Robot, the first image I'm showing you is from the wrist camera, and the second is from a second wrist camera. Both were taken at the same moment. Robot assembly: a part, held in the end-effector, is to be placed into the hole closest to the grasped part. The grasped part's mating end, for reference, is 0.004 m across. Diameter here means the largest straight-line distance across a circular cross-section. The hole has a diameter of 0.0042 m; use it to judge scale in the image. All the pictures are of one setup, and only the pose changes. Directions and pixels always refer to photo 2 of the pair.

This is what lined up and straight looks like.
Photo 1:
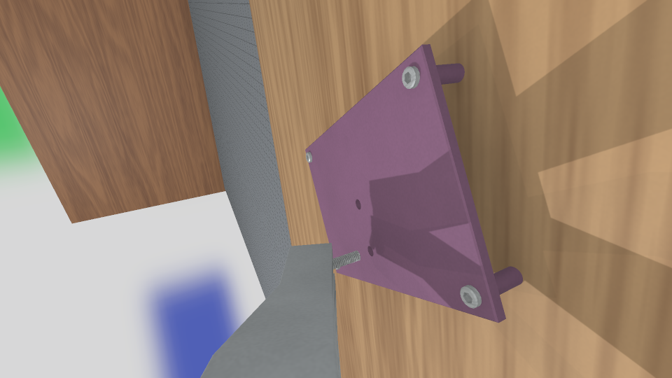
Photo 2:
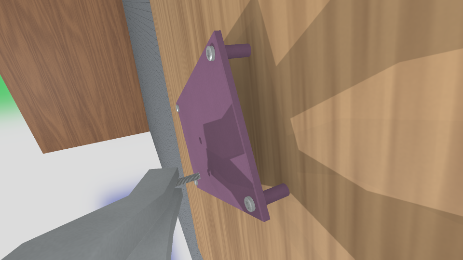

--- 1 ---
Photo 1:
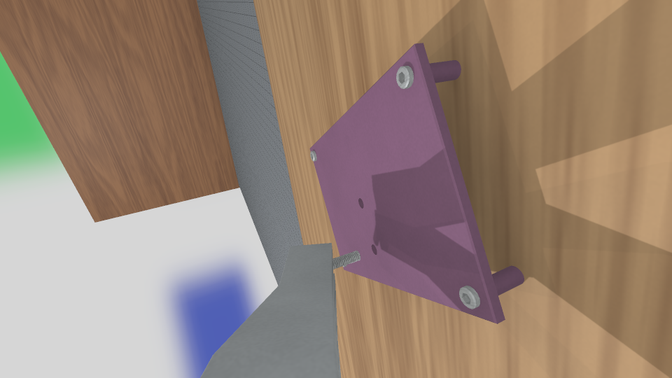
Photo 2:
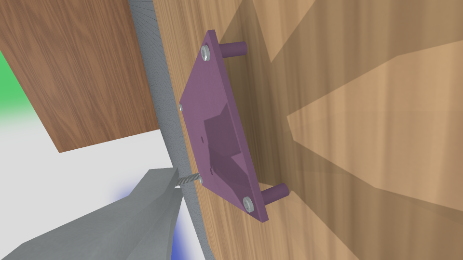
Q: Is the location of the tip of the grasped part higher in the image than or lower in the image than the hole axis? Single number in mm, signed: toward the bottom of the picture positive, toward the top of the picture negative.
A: 0.0
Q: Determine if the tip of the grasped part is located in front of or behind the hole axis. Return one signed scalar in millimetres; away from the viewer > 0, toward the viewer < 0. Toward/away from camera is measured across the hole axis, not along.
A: 0.0
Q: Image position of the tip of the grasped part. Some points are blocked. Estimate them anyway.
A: (199, 175)
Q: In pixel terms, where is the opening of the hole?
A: (211, 171)
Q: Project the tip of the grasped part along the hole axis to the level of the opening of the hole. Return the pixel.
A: (211, 171)
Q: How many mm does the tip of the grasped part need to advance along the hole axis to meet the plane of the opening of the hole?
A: 7.1 mm

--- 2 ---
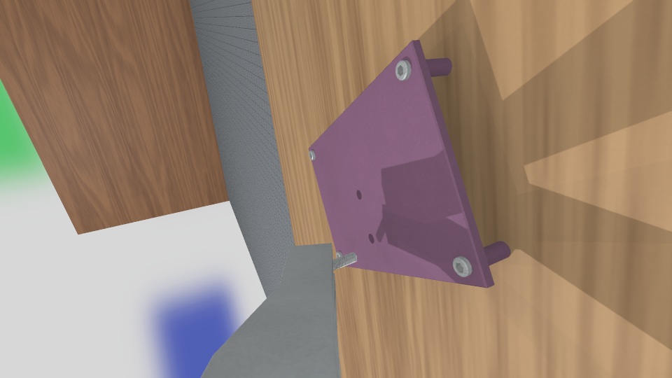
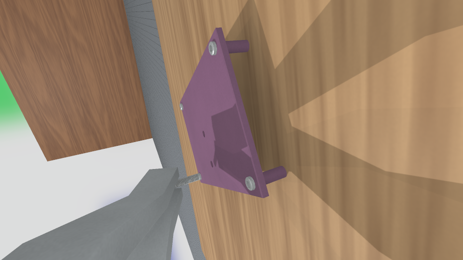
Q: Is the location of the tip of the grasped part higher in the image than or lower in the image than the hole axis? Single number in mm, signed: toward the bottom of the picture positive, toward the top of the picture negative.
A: 4.7
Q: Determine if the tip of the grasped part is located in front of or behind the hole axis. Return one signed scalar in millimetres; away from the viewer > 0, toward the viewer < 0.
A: -0.9
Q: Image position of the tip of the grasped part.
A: (198, 176)
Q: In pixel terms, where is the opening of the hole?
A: (211, 164)
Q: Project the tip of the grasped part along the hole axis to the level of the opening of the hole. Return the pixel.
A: (214, 171)
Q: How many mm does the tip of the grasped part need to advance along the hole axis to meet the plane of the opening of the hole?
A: 10.1 mm

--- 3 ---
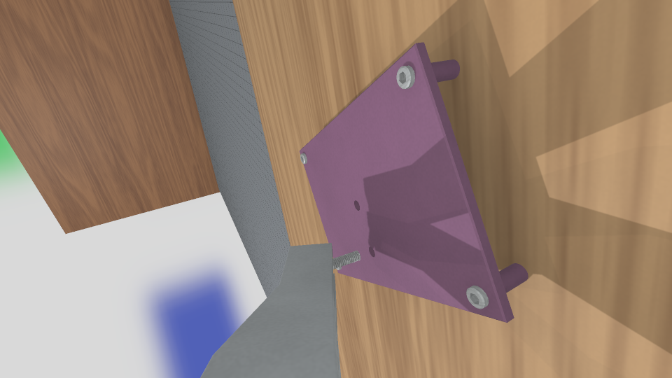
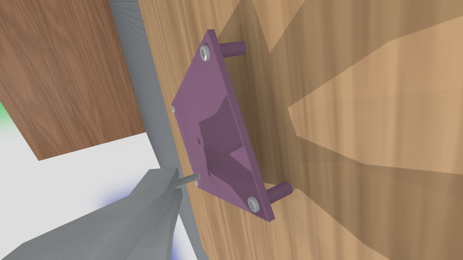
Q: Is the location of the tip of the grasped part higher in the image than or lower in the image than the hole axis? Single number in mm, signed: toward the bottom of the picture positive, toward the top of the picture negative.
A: -0.7
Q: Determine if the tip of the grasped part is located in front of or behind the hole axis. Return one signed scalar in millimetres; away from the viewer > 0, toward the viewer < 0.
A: 1.2
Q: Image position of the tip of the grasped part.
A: (199, 175)
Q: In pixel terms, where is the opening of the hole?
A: (209, 173)
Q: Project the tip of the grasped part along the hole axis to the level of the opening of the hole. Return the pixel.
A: (208, 172)
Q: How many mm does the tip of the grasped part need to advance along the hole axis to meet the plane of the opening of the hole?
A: 5.4 mm

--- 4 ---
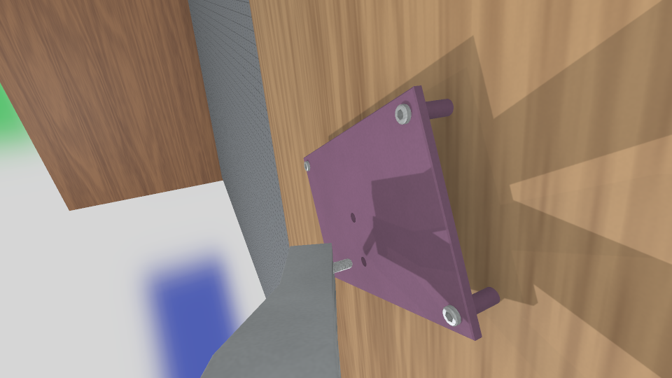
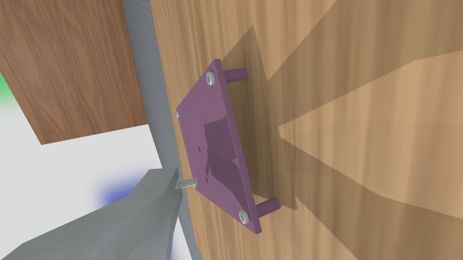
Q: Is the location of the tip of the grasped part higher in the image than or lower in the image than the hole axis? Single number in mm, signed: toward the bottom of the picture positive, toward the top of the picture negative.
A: -1.4
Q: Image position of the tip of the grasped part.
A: (195, 181)
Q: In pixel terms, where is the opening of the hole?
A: (206, 179)
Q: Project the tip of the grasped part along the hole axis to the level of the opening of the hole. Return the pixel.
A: (206, 177)
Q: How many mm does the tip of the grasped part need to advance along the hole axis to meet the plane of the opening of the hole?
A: 6.7 mm
